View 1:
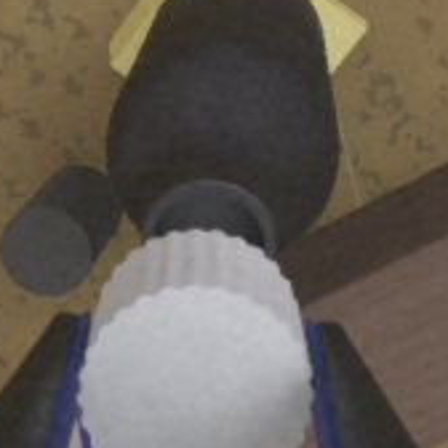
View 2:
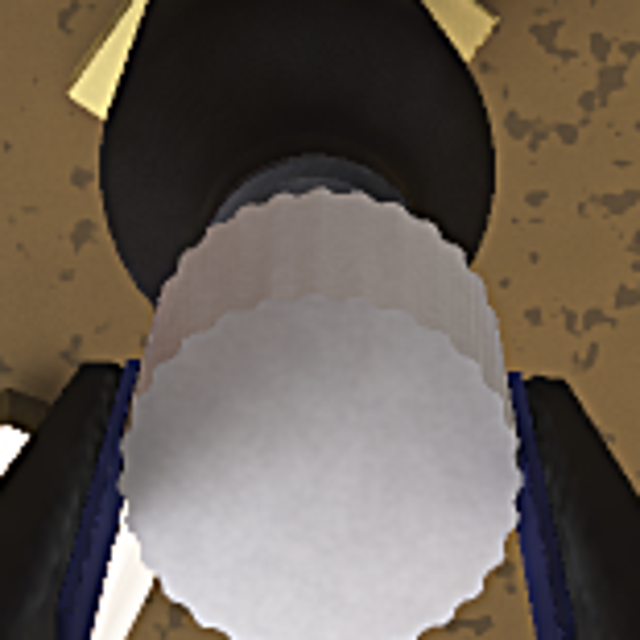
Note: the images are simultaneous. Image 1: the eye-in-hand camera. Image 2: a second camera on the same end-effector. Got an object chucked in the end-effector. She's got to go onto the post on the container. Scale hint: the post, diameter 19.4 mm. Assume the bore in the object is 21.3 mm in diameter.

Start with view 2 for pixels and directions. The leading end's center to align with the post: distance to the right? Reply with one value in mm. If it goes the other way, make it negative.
-0.1

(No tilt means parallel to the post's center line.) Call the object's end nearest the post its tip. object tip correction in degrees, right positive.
-5

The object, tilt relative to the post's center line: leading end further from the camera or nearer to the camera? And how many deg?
nearer, 6°

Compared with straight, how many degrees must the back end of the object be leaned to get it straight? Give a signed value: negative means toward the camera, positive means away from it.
-6°

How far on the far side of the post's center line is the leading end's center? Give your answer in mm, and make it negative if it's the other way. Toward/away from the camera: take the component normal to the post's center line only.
-0.4
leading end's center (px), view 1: (197, 326)
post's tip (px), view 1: (208, 244)
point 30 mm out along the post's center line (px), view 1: (191, 361)
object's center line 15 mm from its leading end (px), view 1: (196, 384)
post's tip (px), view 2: (312, 271)
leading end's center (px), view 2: (324, 354)
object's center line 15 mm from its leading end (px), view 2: (320, 459)
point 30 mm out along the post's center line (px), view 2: (330, 401)
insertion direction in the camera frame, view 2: [-0.04, -0.11, 0.99]
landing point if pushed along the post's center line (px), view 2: (312, 267)
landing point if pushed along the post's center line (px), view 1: (208, 247)

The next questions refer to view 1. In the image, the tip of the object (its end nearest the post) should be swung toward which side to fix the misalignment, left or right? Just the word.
right

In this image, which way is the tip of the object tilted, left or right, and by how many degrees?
Left, 3 degrees

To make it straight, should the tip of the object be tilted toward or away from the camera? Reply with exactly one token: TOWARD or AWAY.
TOWARD

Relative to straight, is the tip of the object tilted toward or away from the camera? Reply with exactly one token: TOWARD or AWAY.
AWAY
